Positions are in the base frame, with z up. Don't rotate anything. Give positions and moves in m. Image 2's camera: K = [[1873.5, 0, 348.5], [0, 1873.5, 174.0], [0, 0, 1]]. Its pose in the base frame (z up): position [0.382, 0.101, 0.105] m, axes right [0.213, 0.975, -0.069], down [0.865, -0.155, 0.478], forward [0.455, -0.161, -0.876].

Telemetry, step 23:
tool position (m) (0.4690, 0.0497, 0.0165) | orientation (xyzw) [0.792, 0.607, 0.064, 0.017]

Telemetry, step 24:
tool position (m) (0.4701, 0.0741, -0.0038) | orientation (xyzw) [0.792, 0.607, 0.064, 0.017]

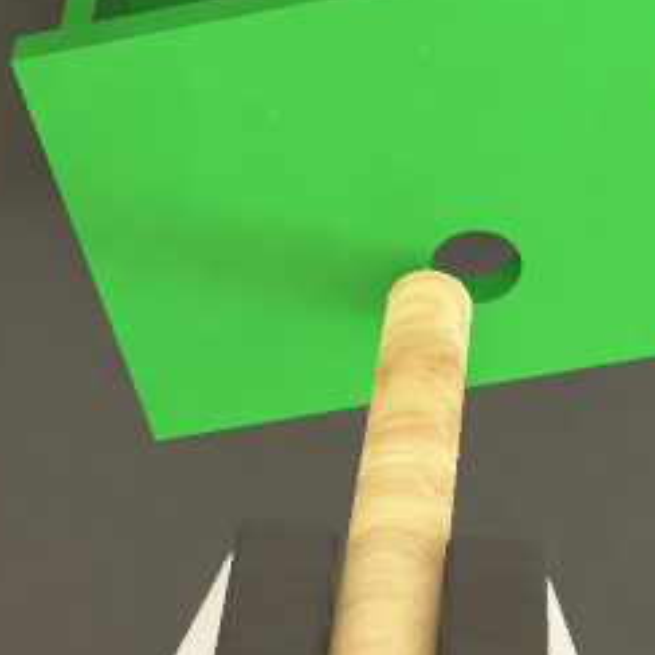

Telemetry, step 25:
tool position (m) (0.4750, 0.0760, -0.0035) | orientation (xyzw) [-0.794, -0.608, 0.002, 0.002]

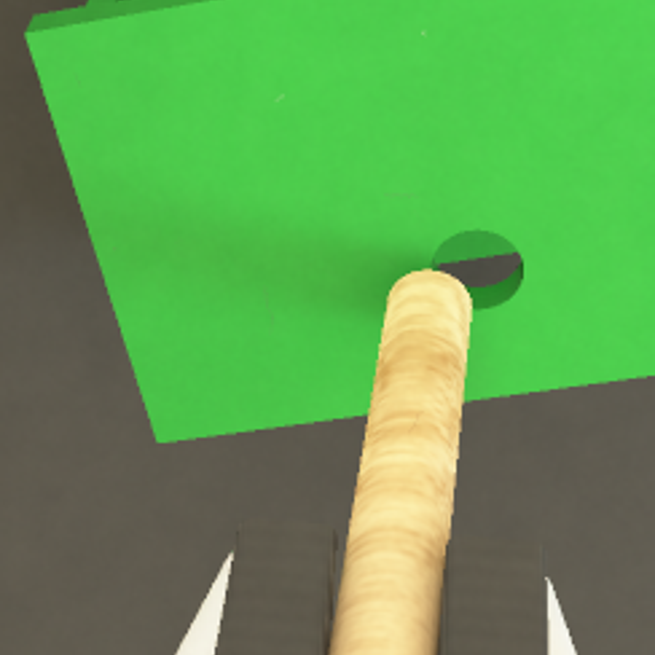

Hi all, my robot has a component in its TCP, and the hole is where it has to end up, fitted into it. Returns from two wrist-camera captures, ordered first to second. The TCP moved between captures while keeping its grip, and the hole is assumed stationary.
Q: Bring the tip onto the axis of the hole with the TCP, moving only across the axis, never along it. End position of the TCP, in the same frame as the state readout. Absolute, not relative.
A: (0.4733, 0.0807, -0.0035)
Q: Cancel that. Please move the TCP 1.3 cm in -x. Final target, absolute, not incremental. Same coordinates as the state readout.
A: (0.4620, 0.0760, -0.0035)
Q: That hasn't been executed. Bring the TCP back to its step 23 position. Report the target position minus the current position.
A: (-0.0060, -0.0263, 0.0200)
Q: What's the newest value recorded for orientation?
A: [-0.794, -0.608, 0.002, 0.002]
